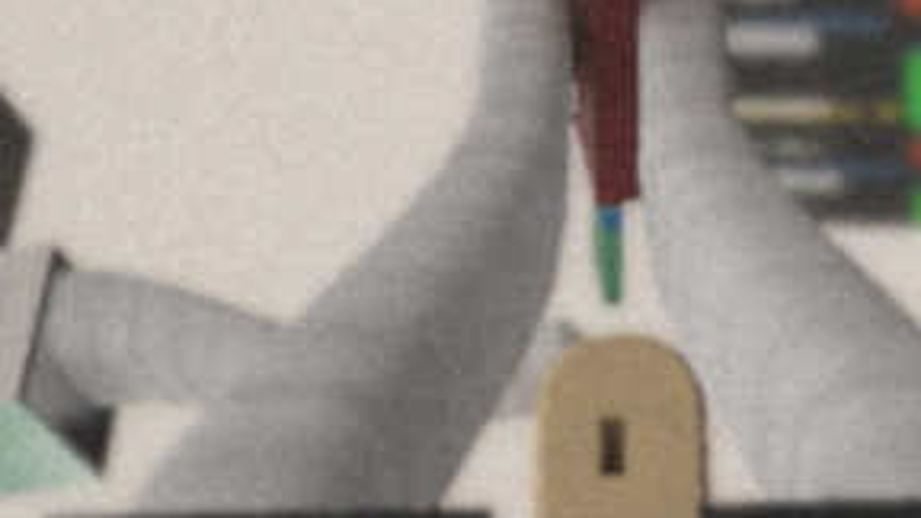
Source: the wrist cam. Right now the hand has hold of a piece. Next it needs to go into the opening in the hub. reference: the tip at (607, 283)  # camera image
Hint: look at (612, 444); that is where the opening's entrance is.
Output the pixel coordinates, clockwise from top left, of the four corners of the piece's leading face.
(592, 261), (610, 258), (623, 306), (604, 309)
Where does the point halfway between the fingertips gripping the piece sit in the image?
(605, 10)
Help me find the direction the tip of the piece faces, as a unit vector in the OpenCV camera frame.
[-0.01, 0.76, 0.65]
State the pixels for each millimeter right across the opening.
12.4
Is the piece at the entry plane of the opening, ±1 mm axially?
no
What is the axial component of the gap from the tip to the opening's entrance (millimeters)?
21.8
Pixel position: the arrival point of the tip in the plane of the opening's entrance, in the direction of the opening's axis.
(612, 427)
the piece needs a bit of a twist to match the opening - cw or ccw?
cw
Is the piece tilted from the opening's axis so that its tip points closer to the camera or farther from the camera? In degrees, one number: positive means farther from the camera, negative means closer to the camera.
-8
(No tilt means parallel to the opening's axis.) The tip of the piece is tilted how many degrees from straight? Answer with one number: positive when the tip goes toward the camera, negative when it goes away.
+8°
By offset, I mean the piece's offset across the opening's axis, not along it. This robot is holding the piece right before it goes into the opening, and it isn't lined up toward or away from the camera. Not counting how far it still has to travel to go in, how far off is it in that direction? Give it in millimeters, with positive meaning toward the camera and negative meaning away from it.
-1.5 mm
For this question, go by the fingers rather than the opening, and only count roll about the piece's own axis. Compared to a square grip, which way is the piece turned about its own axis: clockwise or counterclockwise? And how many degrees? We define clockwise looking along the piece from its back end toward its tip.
12° counterclockwise
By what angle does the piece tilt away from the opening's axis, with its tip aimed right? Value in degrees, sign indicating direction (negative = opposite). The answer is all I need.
-1
